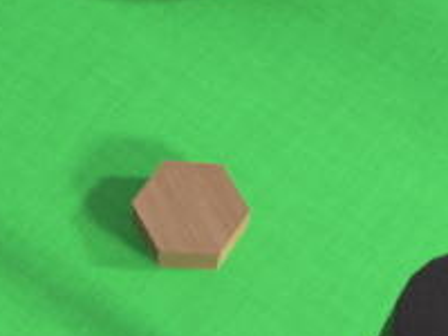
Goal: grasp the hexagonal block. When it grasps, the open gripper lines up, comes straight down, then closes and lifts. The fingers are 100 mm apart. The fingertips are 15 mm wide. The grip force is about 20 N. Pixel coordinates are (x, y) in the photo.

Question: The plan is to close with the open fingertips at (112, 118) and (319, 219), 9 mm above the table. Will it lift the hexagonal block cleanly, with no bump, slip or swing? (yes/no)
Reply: no
